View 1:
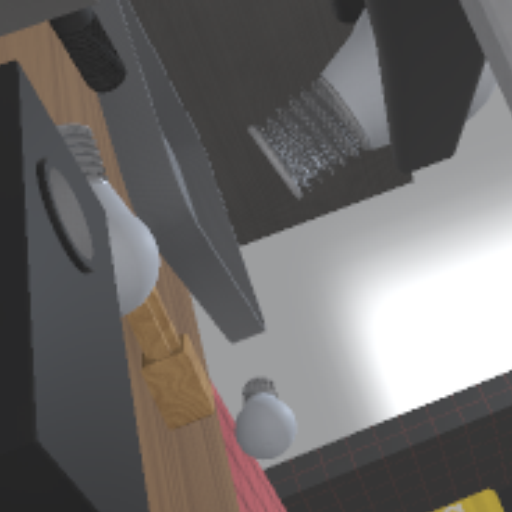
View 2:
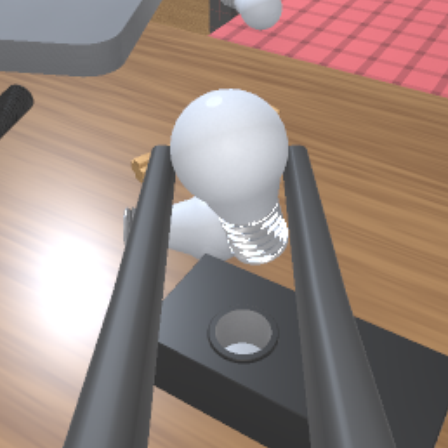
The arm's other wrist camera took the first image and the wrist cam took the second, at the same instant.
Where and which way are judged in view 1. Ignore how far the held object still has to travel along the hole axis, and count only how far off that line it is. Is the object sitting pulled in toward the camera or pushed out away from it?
Pulled in toward the camera, 1 mm.

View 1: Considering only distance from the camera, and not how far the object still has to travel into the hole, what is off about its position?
It is too close to the camera

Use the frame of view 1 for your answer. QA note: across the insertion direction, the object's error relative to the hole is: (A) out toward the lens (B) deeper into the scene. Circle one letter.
A

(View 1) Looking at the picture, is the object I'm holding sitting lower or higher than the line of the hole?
lower

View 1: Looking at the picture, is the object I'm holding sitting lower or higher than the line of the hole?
lower

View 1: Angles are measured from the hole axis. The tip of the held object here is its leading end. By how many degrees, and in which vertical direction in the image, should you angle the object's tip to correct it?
15° up
